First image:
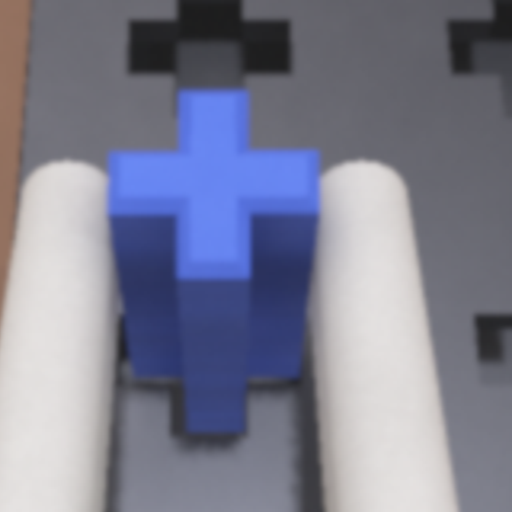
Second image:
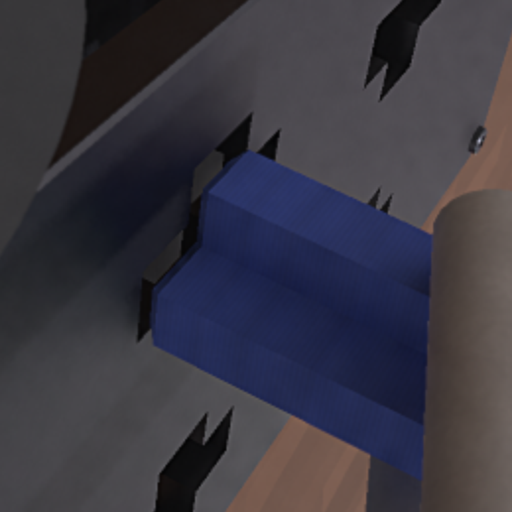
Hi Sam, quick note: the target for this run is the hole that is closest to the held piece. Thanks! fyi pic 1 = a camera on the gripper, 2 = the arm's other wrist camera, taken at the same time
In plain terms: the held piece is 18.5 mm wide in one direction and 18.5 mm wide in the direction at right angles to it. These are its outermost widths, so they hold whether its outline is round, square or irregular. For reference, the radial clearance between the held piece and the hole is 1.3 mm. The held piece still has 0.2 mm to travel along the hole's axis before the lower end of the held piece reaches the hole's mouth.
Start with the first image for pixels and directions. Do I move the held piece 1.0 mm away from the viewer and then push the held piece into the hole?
Yes. It's already straight, so go ahead.
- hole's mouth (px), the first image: (209, 348)
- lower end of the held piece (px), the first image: (215, 355)
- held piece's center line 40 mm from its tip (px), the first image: (213, 193)
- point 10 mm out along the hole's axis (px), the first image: (208, 314)
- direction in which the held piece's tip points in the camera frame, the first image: [0.01, 0.47, 0.88]
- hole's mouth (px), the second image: (212, 229)
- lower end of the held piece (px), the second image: (207, 243)
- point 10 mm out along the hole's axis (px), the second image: (314, 279)
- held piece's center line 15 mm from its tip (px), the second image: (362, 318)
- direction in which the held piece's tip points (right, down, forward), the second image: [-0.90, -0.39, 0.18]
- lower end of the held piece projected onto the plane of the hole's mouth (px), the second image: (205, 242)
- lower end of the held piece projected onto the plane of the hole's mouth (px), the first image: (215, 356)
